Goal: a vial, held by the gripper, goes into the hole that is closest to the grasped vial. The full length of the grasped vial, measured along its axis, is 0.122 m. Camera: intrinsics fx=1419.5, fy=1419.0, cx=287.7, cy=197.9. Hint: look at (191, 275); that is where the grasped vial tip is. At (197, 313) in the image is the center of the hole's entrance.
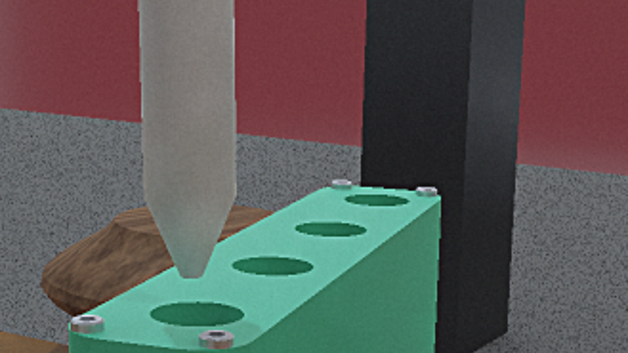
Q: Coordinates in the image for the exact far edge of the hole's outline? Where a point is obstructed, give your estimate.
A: (197, 301)

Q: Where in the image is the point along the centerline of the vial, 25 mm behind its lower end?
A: (189, 155)

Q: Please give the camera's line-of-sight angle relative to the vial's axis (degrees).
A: 74°

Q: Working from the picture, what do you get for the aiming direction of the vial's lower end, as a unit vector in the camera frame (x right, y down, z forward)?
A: [0.00, 0.97, 0.23]

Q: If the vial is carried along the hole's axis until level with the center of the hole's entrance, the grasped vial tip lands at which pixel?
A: (191, 308)

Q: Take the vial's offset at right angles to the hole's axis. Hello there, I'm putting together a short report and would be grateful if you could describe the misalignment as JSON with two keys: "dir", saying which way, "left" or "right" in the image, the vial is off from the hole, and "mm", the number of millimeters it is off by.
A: {"dir": "left", "mm": 1}

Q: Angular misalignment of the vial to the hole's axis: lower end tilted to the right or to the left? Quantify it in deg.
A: right, 2°

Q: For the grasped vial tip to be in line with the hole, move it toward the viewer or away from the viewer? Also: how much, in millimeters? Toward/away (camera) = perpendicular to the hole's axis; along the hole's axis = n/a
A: toward, 4 mm

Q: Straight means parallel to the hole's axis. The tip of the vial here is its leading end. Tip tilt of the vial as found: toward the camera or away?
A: As found, the tip is tilted 3° away from the camera.

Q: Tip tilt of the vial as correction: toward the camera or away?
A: As correction, the tip should be tilted 3° toward the camera.

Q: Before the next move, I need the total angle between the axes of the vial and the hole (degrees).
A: 3°
